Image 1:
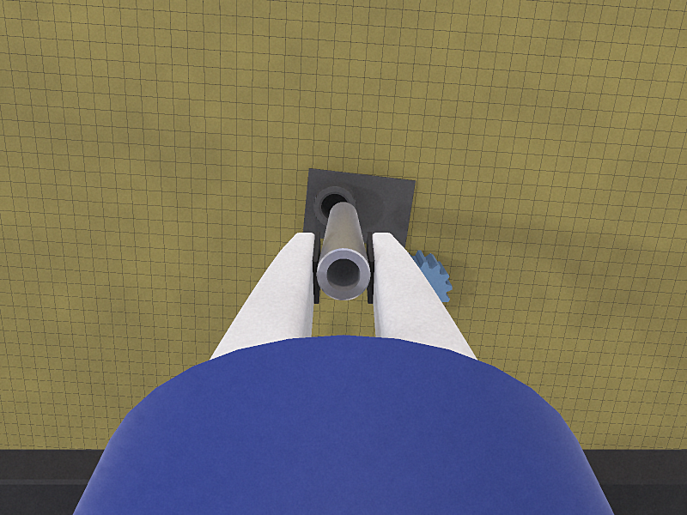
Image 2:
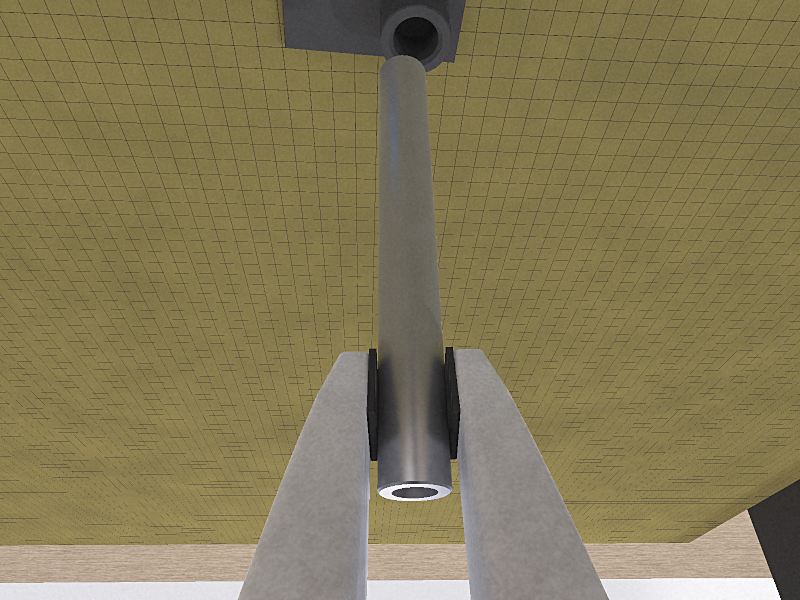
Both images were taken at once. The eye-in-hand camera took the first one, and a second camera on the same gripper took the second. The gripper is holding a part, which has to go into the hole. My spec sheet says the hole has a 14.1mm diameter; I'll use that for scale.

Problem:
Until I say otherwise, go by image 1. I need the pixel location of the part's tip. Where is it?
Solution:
[343, 216]
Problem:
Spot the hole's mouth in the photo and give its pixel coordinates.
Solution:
[334, 207]
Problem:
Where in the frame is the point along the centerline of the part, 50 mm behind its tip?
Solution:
[343, 232]
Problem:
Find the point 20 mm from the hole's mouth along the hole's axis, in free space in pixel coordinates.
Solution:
[334, 216]
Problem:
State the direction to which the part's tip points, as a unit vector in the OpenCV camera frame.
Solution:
[0.00, -0.21, 0.98]
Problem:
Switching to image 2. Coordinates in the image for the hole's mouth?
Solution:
[415, 41]
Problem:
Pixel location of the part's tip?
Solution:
[402, 76]
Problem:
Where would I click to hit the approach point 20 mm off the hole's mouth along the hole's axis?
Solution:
[418, 78]
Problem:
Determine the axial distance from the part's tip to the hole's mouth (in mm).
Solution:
18.8 mm
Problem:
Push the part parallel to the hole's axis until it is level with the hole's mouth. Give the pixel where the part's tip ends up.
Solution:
[401, 41]
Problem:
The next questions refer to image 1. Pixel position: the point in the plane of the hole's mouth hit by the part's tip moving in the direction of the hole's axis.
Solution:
[343, 208]
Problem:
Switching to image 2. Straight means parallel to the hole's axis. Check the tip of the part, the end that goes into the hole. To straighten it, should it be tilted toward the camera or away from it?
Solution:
Away from it
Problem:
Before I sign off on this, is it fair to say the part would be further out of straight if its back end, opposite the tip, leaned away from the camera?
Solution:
Yes
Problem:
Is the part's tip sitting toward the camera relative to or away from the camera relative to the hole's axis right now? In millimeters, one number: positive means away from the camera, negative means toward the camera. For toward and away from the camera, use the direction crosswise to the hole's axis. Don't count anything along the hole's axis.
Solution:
-0.4
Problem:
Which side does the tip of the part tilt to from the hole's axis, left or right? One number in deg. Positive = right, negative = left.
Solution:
+0.2
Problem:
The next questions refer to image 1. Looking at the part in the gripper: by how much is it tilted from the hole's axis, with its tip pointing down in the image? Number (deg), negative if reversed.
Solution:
+5.1
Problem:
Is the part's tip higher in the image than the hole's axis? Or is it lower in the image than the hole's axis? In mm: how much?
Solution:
Lower, 0.2 mm
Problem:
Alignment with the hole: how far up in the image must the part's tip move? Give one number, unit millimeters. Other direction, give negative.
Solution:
+0.2
